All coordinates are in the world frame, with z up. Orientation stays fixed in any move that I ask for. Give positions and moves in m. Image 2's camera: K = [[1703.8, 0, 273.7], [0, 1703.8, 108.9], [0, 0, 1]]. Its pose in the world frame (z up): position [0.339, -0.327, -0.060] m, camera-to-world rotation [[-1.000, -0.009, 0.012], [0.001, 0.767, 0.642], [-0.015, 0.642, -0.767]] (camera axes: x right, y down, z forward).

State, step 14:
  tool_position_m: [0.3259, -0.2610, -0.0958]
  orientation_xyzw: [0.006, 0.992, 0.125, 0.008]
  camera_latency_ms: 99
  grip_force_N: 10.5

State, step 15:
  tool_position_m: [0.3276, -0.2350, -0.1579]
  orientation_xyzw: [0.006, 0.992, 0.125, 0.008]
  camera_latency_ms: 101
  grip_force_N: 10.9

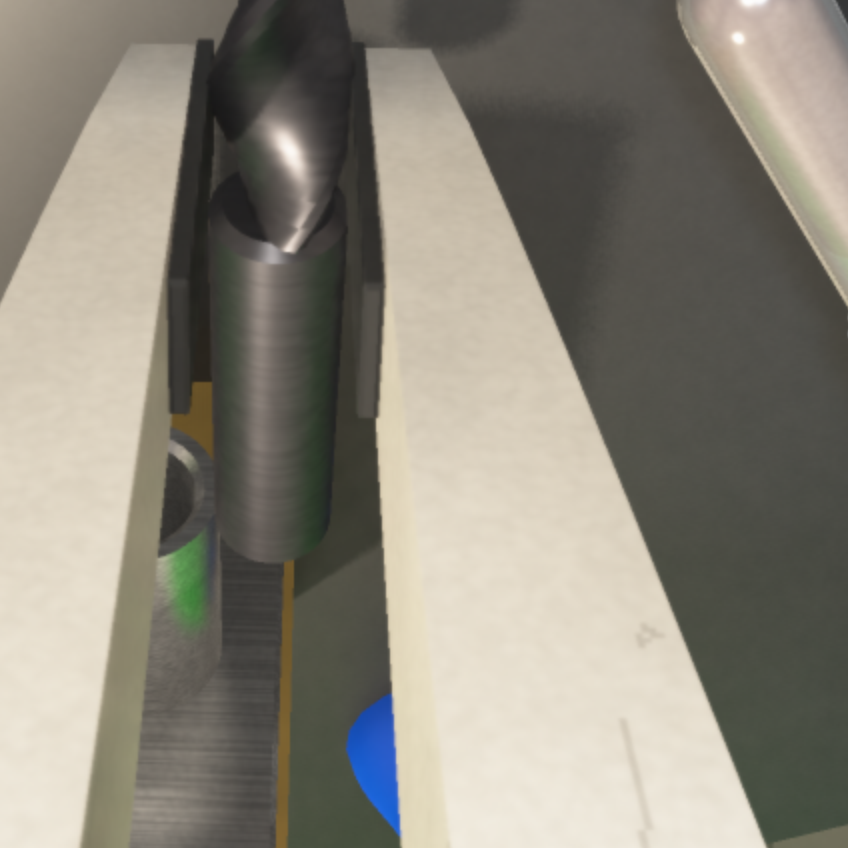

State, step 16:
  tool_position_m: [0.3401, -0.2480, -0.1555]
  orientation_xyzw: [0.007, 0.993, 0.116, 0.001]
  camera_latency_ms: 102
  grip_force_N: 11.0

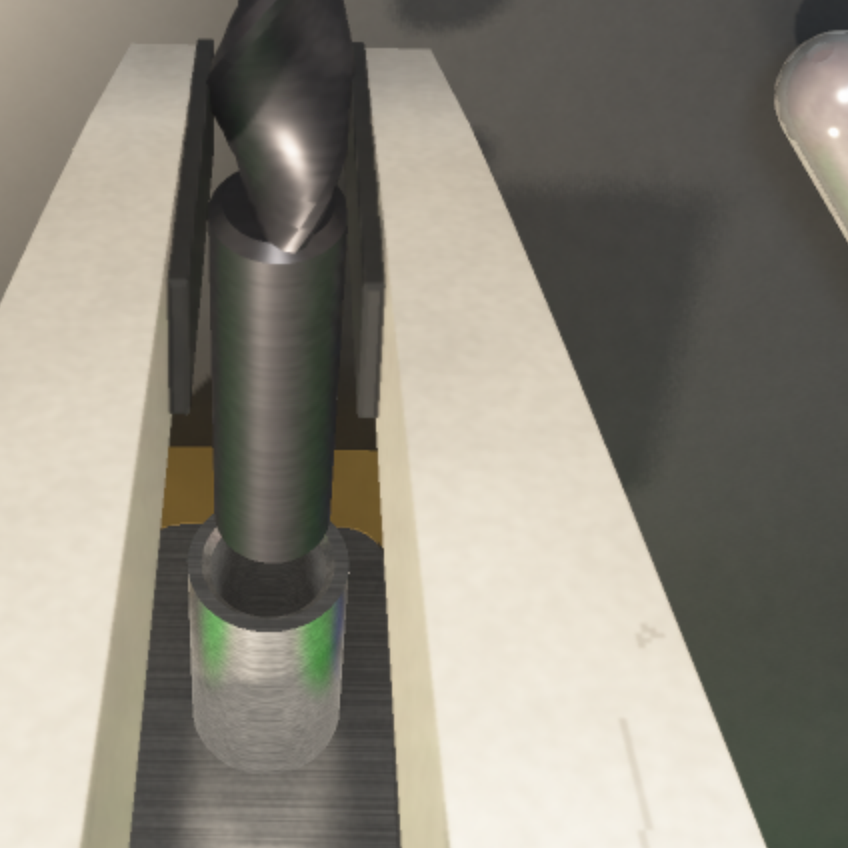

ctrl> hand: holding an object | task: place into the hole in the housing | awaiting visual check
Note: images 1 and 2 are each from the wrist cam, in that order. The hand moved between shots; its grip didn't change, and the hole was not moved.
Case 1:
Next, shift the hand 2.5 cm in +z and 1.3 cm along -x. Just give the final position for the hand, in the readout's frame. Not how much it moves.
[0.3271, -0.2480, -0.1305]
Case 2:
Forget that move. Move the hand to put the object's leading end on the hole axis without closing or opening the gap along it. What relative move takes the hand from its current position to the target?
[0.0003, 0.0000, -0.0062]
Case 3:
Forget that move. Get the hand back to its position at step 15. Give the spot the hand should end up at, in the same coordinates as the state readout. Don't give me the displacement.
[0.3276, -0.2350, -0.1579]
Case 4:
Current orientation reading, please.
[0.007, 0.993, 0.116, 0.001]
